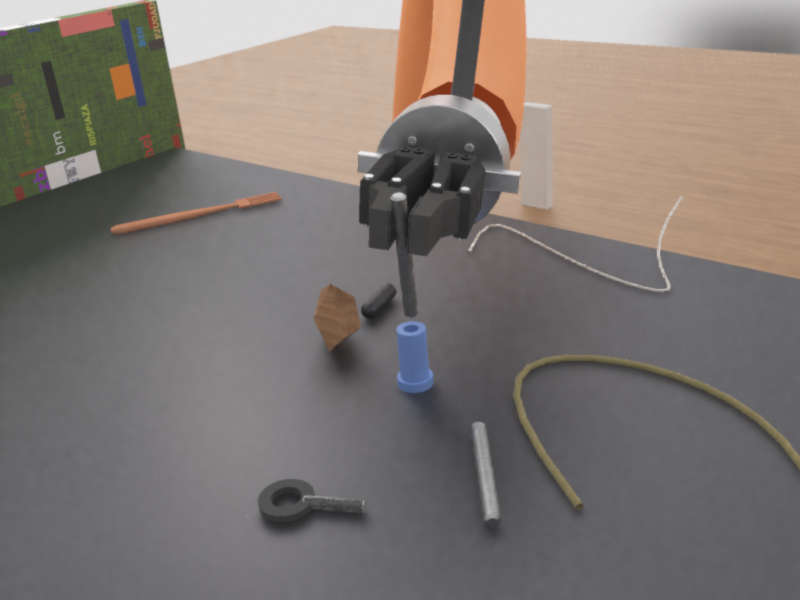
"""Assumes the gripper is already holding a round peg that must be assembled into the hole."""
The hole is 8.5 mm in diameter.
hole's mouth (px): (411, 328)
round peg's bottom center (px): (411, 314)
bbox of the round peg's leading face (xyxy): [406, 312, 416, 317]
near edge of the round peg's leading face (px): (411, 317)
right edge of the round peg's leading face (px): (416, 314)
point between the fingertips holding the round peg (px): (398, 232)
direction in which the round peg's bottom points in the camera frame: [0.10, 0.84, 0.53]

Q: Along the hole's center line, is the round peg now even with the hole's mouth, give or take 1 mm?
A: no
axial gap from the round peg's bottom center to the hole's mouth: 8.9 mm
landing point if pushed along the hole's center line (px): (412, 329)
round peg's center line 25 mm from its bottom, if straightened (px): (407, 272)

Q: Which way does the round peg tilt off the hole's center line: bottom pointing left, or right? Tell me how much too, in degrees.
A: right, 1°

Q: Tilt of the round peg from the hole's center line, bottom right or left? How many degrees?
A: right, 1°

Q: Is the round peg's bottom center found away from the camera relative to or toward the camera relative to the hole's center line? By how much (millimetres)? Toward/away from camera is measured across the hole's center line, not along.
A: toward, 1.2 mm

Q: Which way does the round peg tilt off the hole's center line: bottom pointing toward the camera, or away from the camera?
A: away

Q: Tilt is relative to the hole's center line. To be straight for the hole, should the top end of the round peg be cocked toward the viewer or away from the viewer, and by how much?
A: Away from the viewer, 6°
